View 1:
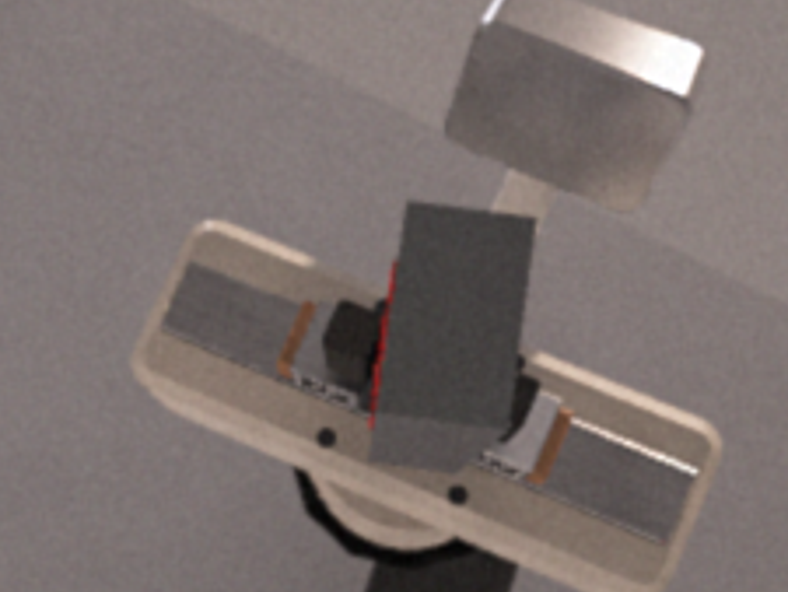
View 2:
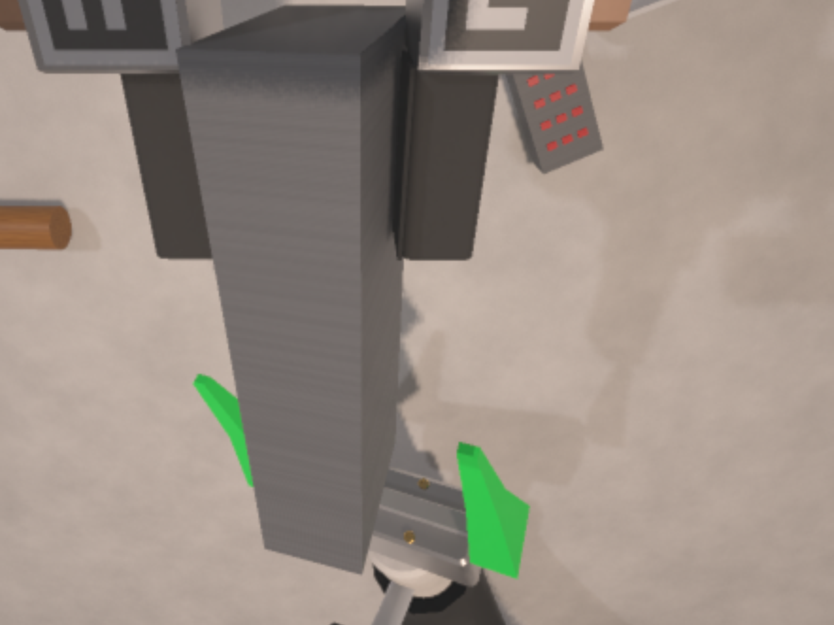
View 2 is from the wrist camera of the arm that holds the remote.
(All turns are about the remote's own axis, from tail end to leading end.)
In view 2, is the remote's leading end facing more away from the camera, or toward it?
Away
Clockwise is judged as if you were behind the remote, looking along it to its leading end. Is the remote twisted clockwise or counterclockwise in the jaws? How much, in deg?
Clockwise, 15°
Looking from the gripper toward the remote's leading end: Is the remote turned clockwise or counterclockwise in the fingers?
Clockwise
